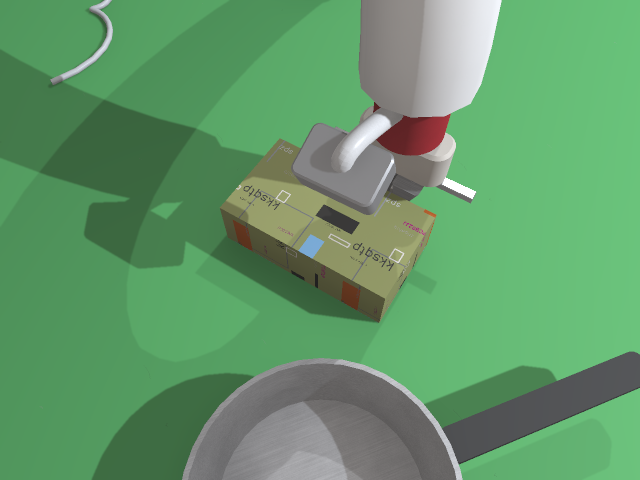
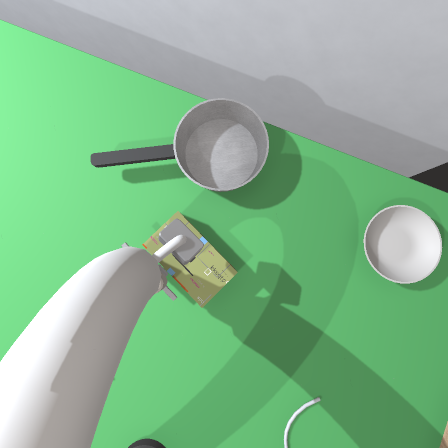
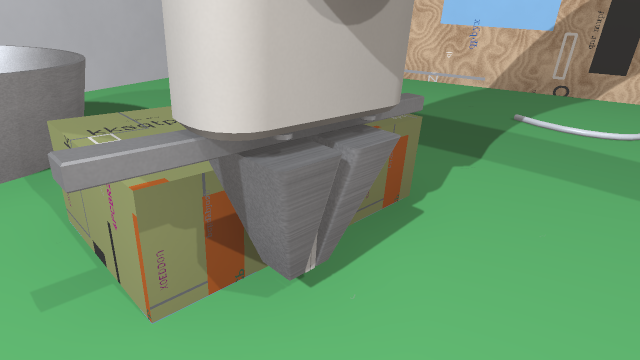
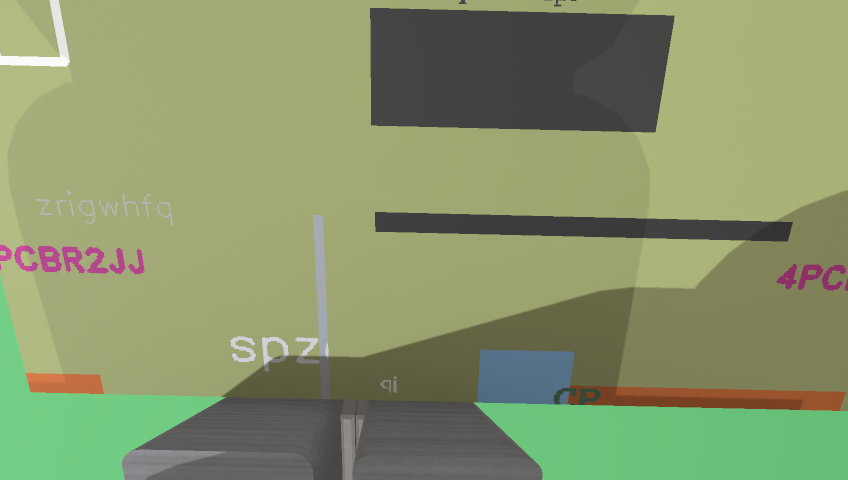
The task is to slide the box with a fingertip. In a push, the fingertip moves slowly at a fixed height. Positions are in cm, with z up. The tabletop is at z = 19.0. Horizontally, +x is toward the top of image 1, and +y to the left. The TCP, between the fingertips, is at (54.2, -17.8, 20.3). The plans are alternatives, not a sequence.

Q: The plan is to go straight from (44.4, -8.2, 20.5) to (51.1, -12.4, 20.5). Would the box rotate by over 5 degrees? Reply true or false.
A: false

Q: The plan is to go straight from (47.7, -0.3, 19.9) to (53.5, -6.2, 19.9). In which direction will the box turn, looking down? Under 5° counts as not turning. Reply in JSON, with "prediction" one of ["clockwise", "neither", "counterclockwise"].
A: {"prediction": "clockwise"}

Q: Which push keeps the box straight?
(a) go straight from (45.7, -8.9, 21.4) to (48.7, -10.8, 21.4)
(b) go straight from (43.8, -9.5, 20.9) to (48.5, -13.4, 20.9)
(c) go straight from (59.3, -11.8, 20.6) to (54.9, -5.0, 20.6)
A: (a)

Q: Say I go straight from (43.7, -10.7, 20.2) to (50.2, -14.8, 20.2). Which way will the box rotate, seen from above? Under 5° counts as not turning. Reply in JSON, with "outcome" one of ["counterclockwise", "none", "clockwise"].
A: {"outcome": "counterclockwise"}

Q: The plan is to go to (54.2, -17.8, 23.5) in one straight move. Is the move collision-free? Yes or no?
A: Yes

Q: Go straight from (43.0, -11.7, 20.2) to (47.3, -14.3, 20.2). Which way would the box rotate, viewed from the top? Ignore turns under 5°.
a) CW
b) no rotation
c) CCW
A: c

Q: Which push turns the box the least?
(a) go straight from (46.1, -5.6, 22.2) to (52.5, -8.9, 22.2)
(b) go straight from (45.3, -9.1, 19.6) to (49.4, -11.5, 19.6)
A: (b)

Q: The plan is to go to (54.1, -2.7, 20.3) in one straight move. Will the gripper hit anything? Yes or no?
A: Yes

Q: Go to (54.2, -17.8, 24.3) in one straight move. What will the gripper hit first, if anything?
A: Nothing
